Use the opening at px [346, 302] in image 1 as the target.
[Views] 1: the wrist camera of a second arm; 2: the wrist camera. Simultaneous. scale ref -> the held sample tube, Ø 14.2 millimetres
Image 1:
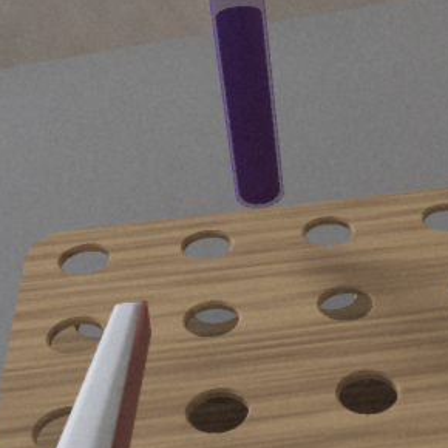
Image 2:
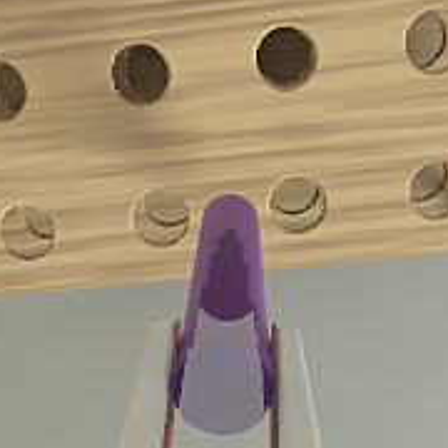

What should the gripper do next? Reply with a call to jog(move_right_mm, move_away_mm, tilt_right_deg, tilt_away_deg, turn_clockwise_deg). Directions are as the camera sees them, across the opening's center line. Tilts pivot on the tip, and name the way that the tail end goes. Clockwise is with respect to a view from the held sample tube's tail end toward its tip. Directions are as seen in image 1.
jog(22.1, -34.9, 1, -1, 0)

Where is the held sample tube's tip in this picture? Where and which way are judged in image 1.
(260, 197)

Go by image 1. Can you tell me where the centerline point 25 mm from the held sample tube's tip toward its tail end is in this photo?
(250, 118)

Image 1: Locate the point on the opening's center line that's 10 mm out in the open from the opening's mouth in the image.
(344, 272)

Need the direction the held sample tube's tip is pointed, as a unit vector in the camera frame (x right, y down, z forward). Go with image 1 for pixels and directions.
[0.07, 0.79, 0.61]

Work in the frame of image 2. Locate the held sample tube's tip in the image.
(230, 221)

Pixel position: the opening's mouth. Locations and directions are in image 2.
(139, 74)

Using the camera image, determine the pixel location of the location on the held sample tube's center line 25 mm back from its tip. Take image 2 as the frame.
(229, 249)

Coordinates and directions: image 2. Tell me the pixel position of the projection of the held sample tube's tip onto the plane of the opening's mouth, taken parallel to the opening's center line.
(231, 209)

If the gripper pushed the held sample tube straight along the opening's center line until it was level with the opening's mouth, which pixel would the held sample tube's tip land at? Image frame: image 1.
(264, 238)
